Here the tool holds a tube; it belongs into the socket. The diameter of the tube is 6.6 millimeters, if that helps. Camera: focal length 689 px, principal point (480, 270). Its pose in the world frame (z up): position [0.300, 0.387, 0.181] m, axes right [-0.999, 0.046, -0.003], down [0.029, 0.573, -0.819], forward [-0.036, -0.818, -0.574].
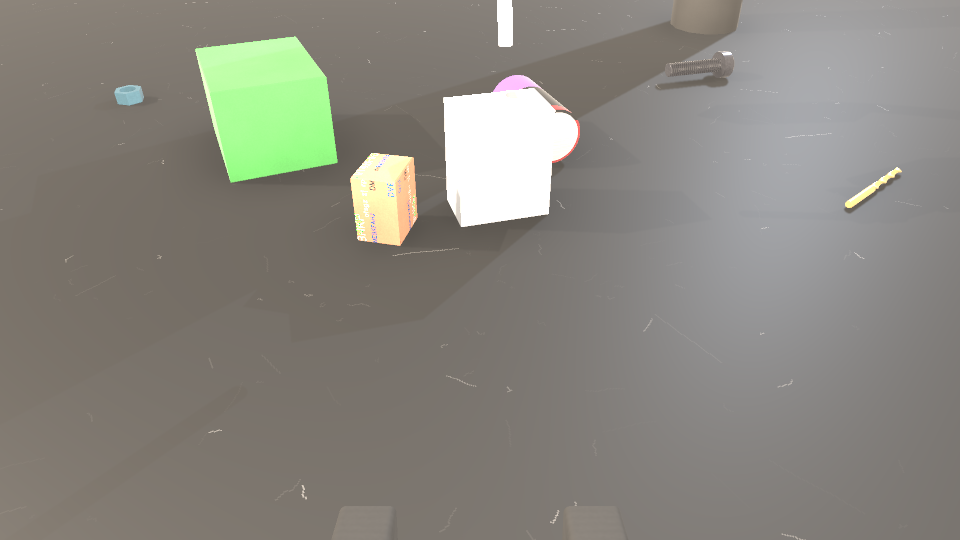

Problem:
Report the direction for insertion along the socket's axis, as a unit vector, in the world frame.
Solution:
[0.00, 0.00, -1.00]
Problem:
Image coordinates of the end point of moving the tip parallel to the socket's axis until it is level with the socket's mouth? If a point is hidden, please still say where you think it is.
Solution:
(504, 94)
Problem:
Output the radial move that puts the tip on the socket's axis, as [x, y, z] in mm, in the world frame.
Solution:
[-4.3, 0.7, 0.0]
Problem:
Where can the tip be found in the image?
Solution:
(505, 44)
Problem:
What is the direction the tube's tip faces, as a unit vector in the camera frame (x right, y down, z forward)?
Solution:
[0.05, 0.82, 0.57]
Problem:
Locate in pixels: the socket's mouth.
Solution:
(513, 94)
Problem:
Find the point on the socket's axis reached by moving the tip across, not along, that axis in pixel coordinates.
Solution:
(515, 45)
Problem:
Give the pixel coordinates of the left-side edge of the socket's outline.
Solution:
(505, 94)
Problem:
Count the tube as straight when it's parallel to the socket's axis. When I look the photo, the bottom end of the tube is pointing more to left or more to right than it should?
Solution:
right
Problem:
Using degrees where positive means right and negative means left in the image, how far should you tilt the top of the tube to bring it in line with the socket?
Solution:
3°
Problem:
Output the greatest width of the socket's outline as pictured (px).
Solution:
17
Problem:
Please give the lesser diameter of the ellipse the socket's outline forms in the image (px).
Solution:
6
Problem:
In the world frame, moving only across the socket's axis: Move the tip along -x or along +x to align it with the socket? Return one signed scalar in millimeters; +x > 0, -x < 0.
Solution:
-4
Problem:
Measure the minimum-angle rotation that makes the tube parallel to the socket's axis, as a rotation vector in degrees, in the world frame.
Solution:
[0, -3, 0]
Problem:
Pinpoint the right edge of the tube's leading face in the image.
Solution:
(513, 44)
